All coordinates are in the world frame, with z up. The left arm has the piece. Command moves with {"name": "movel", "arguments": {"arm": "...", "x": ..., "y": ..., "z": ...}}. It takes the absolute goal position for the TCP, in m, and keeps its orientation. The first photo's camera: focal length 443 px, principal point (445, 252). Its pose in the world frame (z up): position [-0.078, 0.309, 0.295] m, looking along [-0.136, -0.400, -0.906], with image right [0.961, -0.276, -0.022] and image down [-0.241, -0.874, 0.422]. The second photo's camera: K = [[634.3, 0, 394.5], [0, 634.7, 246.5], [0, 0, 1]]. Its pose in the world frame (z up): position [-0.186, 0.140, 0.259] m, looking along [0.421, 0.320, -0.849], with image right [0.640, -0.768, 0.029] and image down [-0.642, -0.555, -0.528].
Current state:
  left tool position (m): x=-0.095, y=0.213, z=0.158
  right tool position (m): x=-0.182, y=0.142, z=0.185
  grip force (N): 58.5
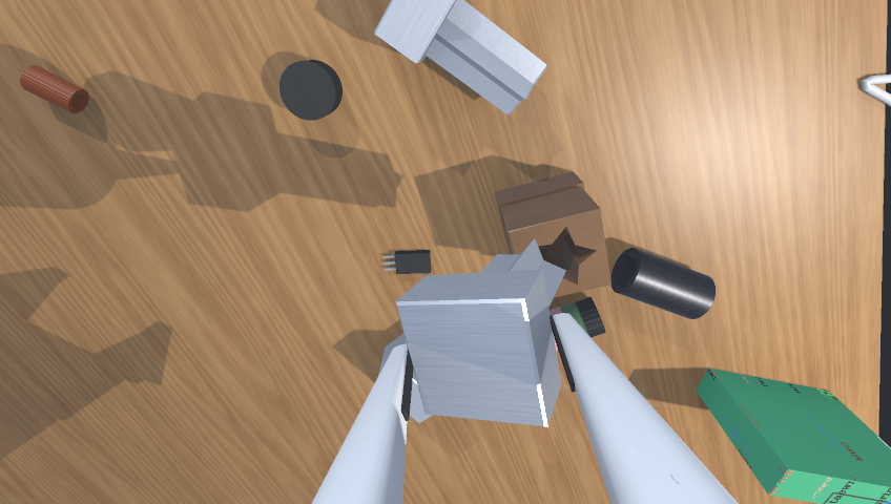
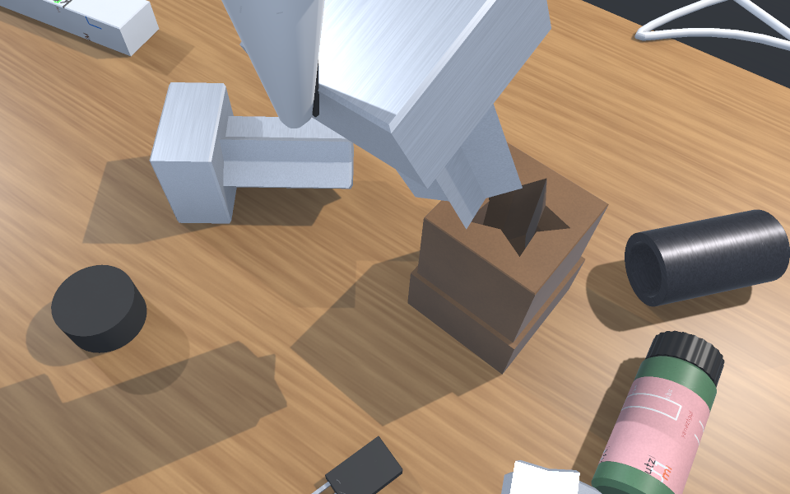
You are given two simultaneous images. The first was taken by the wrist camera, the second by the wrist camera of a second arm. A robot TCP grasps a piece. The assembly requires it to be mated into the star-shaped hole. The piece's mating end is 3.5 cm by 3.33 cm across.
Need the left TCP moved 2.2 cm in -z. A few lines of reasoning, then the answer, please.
Now at x=-0.095, y=0.213, z=0.158
Move by x=0.000, y=0.000, z=-0.022
x: -0.095 + 0.000 = -0.095
y: 0.213 + 0.000 = 0.213
z: 0.158 - 0.022 = 0.136
Answer: {"name": "movel", "arguments": {"arm": "left", "x": -0.095, "y": 0.213, "z": 0.136}}
